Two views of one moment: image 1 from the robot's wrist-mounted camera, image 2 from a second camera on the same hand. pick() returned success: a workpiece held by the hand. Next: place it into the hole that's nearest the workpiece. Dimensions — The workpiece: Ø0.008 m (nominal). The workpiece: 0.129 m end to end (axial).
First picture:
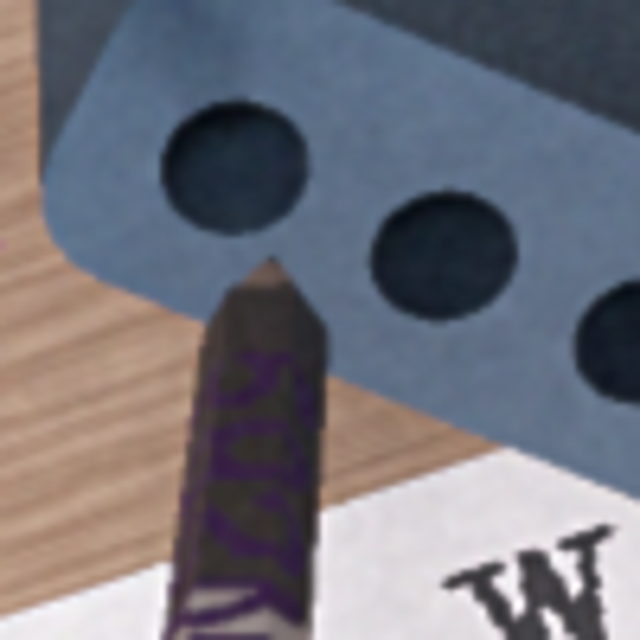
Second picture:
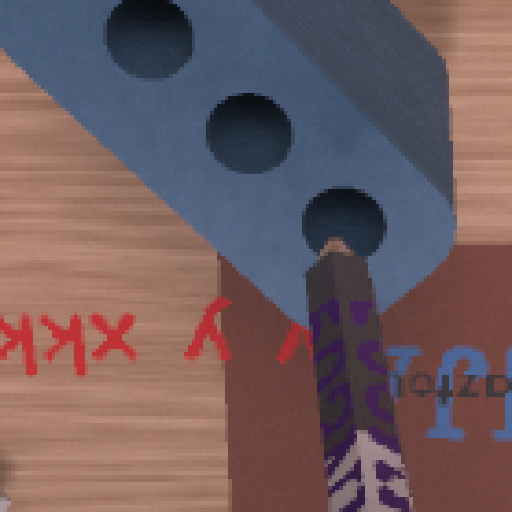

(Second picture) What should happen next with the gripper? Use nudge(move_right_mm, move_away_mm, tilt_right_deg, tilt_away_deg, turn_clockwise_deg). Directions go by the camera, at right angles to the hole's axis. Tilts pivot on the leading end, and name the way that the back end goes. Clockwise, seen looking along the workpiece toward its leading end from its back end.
nudge(1.1, 2.8, -7, -2, 0)
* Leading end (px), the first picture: [272, 262]
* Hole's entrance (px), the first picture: [235, 168]
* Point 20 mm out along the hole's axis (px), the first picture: [257, 310]
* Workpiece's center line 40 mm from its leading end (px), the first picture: [239, 604]
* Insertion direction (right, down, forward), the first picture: [0.00, -0.46, 0.89]
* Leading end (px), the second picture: [333, 237]
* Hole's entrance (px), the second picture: [343, 225]
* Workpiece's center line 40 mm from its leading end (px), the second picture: [363, 445]
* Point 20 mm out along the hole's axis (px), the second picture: [336, 305]
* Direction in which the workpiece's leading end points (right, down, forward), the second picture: [-0.11, -0.50, 0.86]
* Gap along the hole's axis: 9.1 mm
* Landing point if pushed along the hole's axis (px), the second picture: [336, 204]
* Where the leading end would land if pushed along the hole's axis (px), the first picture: [261, 199]
